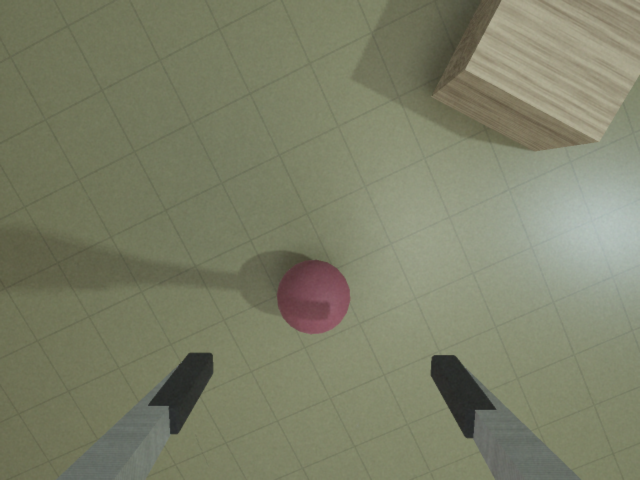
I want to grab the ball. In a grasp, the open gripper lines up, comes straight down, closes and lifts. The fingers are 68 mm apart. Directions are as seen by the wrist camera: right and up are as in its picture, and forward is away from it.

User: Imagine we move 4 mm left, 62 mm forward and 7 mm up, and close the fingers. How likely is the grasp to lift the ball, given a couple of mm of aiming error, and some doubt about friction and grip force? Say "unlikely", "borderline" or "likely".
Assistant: likely

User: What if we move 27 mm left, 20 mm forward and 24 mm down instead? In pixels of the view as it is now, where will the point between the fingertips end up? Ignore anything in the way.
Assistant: [247, 412]

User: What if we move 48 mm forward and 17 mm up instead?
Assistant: [321, 289]

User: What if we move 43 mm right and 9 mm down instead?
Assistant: [459, 393]

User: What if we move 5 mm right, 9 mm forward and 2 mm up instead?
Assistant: [337, 348]
